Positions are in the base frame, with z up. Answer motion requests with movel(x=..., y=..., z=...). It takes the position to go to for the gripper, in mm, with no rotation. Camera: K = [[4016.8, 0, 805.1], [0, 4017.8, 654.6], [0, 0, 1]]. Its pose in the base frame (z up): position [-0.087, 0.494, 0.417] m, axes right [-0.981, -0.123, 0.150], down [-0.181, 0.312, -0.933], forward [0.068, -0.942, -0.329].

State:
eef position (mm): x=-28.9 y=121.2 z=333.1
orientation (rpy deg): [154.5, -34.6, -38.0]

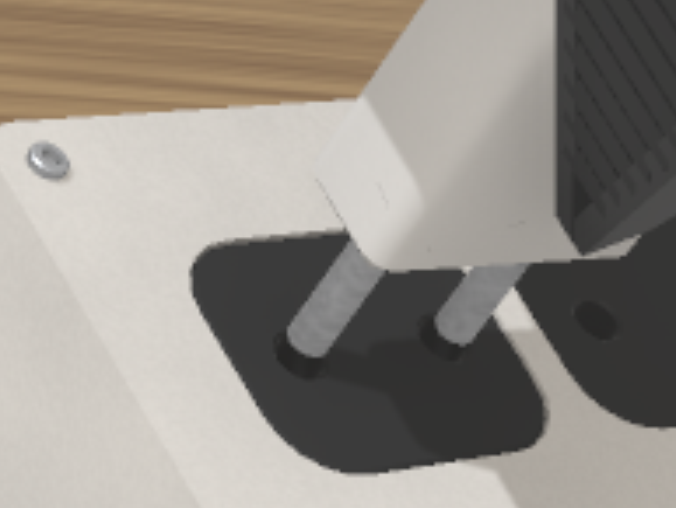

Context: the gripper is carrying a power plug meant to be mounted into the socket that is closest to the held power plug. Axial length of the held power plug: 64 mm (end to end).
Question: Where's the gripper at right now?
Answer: x=-28.9 y=121.2 z=333.1
